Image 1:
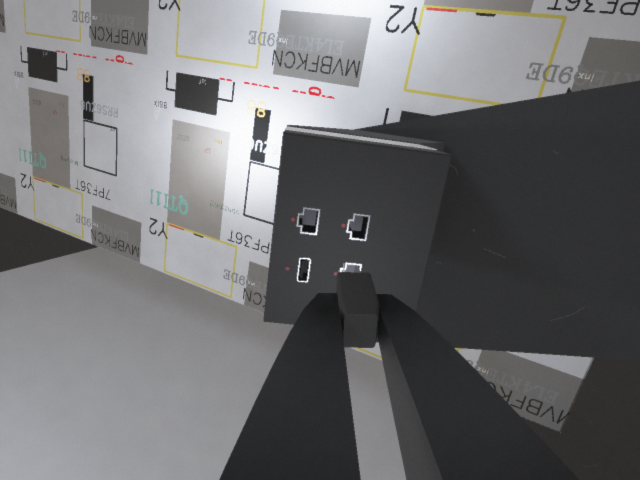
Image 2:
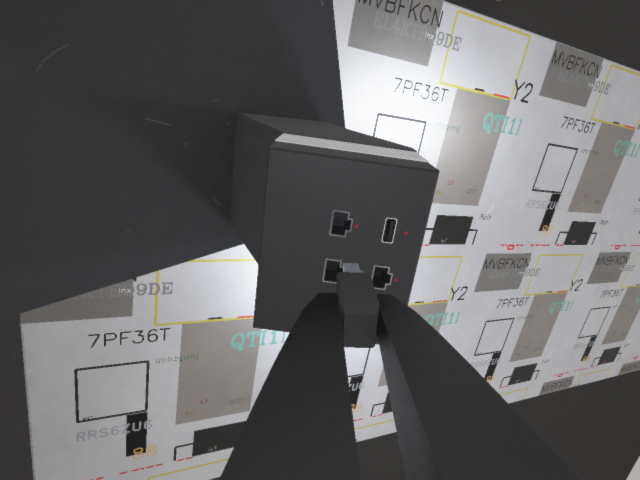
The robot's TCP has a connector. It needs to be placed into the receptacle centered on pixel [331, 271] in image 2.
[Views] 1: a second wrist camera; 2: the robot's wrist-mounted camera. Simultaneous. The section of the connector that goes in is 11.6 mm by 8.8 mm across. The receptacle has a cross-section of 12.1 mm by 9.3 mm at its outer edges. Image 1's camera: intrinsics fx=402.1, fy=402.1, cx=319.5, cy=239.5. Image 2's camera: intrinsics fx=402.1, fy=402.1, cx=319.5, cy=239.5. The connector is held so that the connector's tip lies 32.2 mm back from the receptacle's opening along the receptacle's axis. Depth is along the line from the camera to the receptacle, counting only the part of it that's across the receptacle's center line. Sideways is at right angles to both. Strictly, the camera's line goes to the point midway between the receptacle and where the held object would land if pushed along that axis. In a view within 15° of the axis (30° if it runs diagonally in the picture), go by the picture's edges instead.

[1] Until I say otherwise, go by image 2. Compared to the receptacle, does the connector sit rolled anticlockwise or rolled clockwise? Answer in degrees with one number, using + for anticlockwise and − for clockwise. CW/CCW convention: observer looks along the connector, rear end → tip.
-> 6.4
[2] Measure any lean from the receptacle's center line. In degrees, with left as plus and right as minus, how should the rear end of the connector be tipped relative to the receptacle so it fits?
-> +2.1°
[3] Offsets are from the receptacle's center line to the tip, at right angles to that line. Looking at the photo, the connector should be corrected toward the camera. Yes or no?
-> No
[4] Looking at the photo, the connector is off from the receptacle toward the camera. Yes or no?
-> Yes
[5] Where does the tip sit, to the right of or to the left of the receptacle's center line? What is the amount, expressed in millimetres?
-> Right, 8.7 mm
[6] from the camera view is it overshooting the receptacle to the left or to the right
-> to the right
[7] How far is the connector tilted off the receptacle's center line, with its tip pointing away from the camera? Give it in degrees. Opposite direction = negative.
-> 1.2
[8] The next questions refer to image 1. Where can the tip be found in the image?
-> [350, 275]
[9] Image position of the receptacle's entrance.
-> [359, 227]
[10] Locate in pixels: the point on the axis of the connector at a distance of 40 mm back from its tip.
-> [358, 321]
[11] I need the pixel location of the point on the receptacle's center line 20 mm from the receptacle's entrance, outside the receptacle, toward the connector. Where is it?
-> [365, 239]
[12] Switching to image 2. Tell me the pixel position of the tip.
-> [350, 275]
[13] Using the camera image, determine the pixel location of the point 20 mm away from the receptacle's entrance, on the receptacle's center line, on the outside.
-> [331, 288]
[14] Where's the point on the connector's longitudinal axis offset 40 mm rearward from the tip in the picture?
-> [358, 321]
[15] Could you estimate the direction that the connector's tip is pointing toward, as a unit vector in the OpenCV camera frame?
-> [0.00, -0.32, 0.95]
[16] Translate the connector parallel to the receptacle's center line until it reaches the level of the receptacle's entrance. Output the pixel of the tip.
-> [347, 248]
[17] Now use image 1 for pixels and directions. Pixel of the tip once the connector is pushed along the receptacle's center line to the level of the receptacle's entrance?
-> [343, 251]
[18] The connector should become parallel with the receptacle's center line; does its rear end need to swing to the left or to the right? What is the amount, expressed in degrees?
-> Right, 2.3°
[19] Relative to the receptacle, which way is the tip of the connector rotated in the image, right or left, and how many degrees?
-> Right, 2.3 degrees
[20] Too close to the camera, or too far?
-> Too far.
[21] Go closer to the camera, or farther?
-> Closer.
